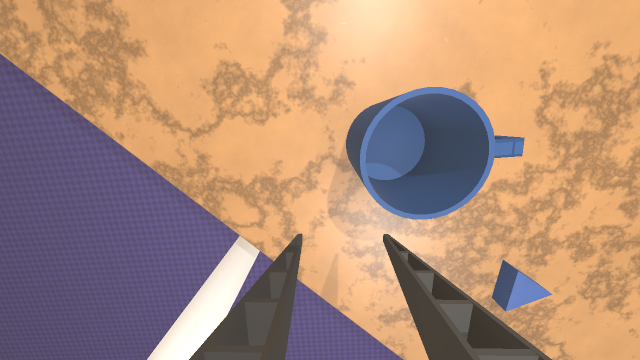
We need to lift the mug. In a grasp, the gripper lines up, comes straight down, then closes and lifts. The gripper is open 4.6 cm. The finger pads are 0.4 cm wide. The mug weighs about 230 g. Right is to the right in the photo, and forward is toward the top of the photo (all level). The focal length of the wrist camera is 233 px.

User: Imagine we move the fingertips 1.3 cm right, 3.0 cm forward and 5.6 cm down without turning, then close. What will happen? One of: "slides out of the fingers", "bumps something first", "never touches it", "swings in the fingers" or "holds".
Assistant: holds

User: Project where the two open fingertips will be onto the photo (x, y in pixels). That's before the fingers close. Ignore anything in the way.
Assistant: (324, 168) and (384, 167)

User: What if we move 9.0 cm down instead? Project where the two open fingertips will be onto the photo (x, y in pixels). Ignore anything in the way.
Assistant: (311, 191) and (359, 191)

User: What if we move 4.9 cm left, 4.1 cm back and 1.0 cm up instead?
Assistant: (218, 309) and (297, 310)

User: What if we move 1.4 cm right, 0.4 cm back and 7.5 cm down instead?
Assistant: (326, 200) and (378, 200)

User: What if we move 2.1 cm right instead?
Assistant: (340, 237) and (421, 237)
